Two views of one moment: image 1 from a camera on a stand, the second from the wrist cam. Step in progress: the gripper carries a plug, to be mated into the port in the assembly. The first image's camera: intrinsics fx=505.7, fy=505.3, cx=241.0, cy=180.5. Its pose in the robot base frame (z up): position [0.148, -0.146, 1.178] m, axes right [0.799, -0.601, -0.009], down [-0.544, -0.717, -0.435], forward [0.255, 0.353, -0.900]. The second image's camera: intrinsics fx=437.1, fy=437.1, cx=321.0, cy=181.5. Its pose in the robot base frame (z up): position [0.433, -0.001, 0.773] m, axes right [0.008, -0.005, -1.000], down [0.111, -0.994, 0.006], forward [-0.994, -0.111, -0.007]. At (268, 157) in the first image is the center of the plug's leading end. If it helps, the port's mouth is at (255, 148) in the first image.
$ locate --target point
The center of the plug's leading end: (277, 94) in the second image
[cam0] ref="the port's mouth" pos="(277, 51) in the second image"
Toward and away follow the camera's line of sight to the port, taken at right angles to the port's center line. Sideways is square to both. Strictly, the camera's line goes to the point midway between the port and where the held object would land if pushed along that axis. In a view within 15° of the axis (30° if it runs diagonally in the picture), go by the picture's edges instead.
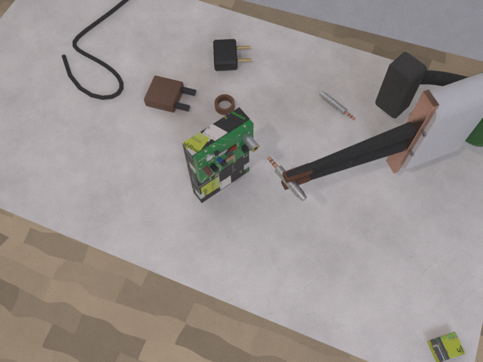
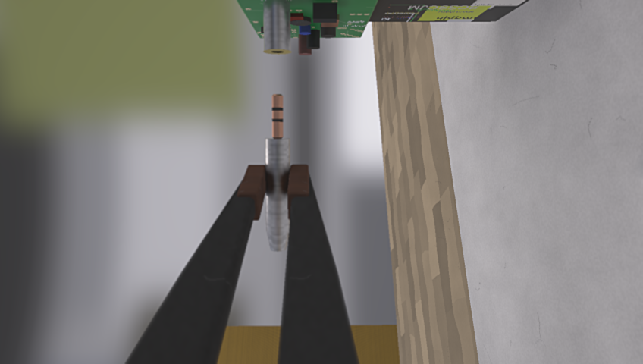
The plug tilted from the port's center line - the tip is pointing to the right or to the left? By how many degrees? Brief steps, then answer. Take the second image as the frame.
Tip at (277, 94)
50 mm back along its center line: (278, 248)
If it were straight, that would be at (279, 248)
The difference has a component of 1.6 px to the left
At about 3.05 px/mm, that's 1.6 / 3.05 = 0.5 mm
Its tail end leans asin(0.5 / 50) = 1° that way, so its tip points to the right
=> Right, 1°

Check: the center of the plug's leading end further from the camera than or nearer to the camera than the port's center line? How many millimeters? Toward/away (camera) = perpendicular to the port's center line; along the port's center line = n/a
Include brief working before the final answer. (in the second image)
The second image: tip at (277, 94), port at (277, 51)
The first image: tip at (268, 157), port at (255, 148)
Let g be the gap along the axis, d the offset away from the second image's camera, and s the offset to the right in the second image
s ≈ -0.2 mm
In the second image it looks 12.9 mm out along the axis: 0.98 g + 0.18 d = 12.9
In the first image it looks 3.2 mm across the axis (right is positive): -0.91 d - 0.42 s = 3.2
Solving: g = 13.8 mm, d = -3.4 mm
=> Nearer, 3.4 mm
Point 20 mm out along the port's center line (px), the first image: (269, 164)
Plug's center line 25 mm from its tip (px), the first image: (285, 177)
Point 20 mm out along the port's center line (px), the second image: (278, 114)
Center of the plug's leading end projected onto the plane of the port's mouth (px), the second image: (276, 49)
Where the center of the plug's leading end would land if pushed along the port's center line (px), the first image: (258, 146)

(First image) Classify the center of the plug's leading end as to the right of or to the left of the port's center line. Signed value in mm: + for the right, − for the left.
+3.2

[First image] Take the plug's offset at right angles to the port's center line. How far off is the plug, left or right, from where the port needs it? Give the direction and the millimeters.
3.2 mm right
